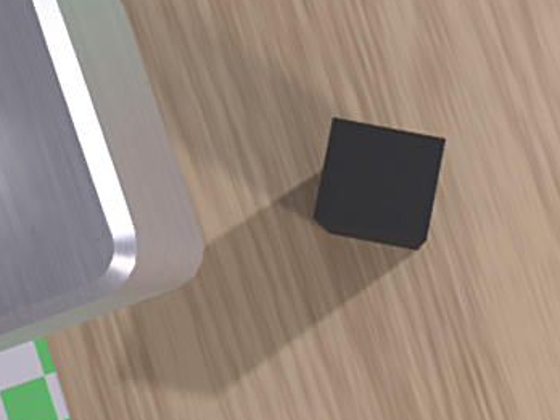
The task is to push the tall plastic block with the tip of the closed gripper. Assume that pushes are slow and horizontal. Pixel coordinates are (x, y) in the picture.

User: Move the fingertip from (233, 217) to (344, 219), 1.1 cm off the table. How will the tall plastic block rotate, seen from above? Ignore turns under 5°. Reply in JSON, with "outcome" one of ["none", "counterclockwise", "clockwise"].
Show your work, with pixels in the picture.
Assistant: In the picture, it goes mostly right.
The center of mass is at (380, 192). Projected to the push's height, it's at (380, 200).
The push's line passes below the center of mass.
Pushing right, below the center of mass, turns it counterclockwise.
Answer: {"outcome": "counterclockwise"}
